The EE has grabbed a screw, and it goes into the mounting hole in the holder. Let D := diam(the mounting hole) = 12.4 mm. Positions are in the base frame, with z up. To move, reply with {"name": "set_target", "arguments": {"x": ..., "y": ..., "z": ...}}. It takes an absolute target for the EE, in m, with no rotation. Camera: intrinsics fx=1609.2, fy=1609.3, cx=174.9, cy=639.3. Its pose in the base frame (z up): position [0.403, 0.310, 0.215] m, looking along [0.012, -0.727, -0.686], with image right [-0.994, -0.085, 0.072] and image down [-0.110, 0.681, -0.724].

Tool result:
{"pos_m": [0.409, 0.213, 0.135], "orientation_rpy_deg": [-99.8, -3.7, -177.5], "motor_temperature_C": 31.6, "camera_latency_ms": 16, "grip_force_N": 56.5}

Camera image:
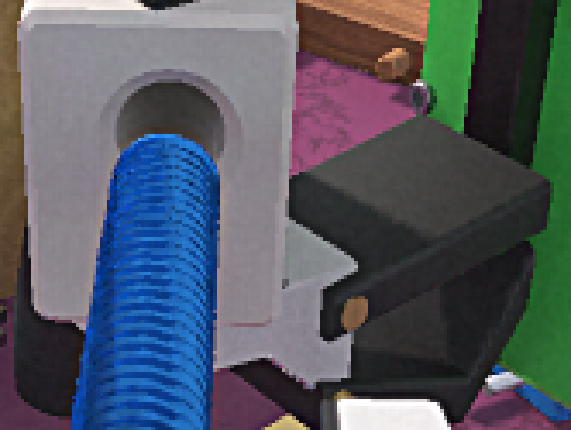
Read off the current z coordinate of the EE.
0.135
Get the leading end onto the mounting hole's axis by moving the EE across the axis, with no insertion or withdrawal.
{"name": "set_target", "arguments": {"x": 0.409, "y": 0.213, "z": 0.135}}
